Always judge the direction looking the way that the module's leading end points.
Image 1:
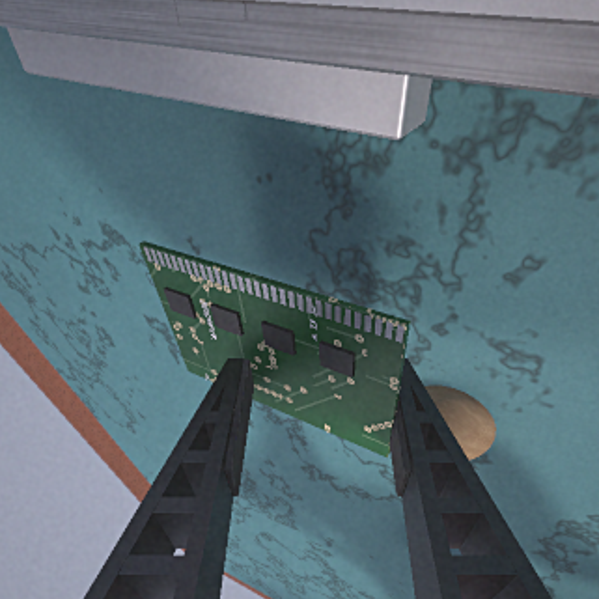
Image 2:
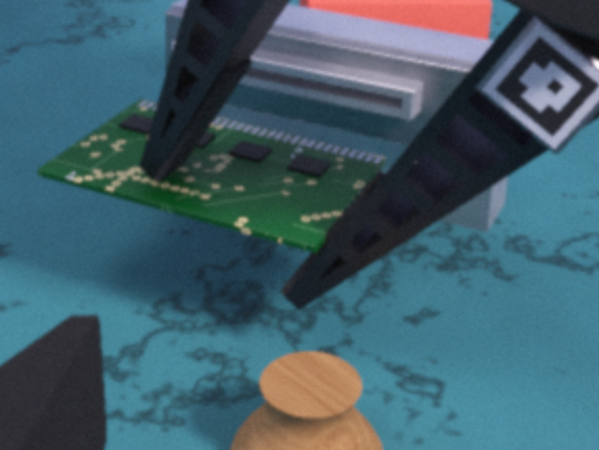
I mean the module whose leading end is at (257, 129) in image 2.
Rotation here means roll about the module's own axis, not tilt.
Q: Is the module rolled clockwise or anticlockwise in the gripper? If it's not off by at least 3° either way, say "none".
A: Anticlockwise
